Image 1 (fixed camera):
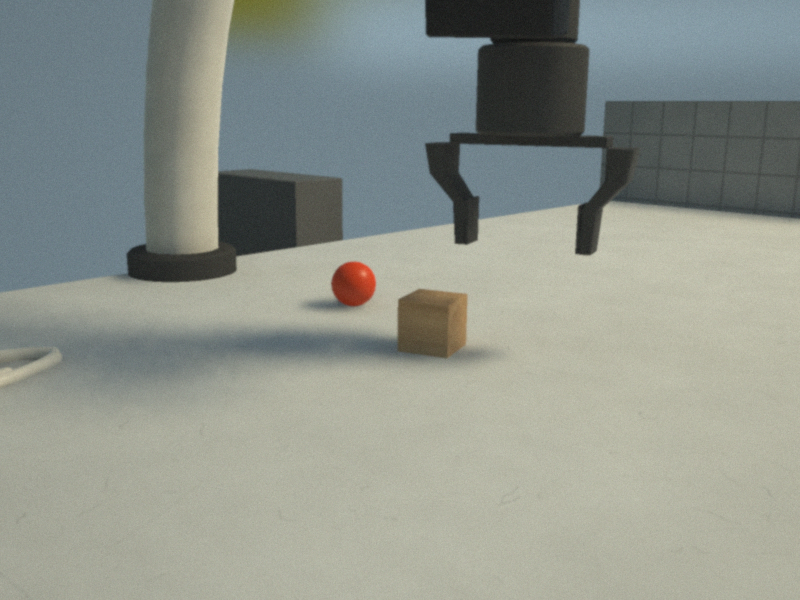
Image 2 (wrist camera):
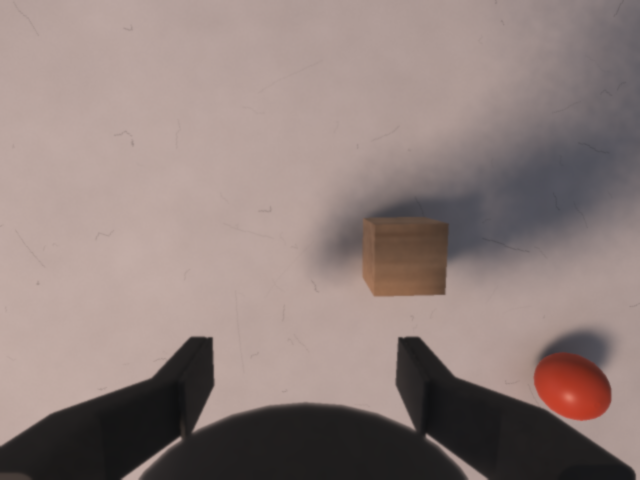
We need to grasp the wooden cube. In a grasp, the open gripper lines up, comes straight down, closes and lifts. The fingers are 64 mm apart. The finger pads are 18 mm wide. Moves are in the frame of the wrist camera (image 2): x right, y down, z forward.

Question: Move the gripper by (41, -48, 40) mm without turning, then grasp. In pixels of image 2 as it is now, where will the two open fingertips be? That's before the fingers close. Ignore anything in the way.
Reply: (328, 228) and (463, 229)

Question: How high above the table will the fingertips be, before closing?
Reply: 14 mm

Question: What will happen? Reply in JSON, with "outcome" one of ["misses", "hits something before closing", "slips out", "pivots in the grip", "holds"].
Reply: {"outcome": "holds"}
